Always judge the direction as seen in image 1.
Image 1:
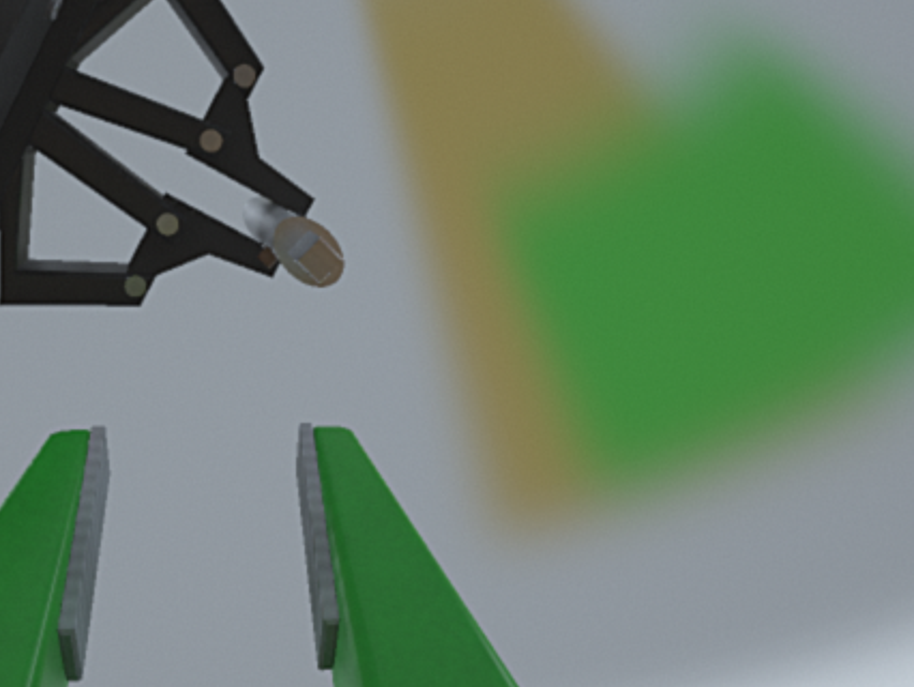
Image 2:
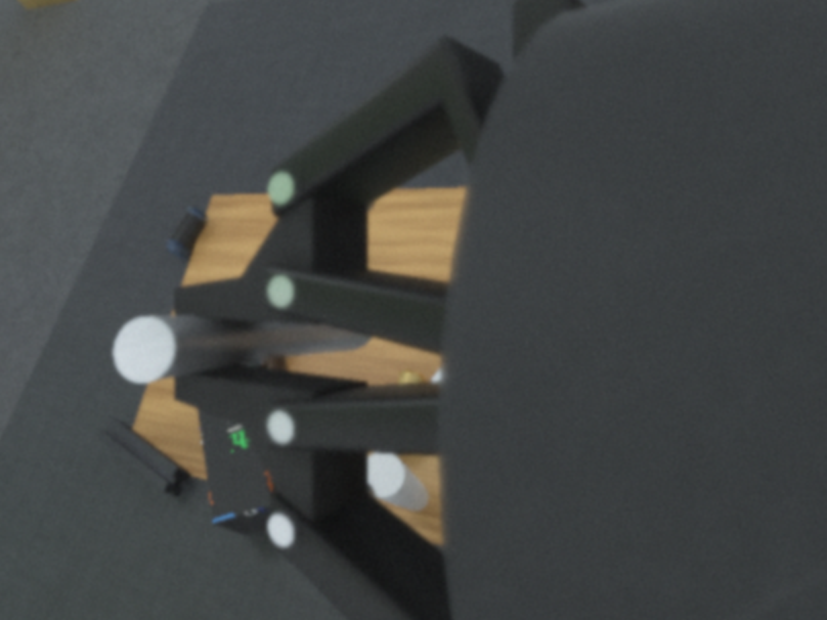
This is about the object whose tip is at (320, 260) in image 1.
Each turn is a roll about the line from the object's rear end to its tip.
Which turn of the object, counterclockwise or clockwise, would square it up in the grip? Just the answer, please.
Counterclockwise

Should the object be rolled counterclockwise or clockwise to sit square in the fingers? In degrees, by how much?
Counterclockwise, 15.6°
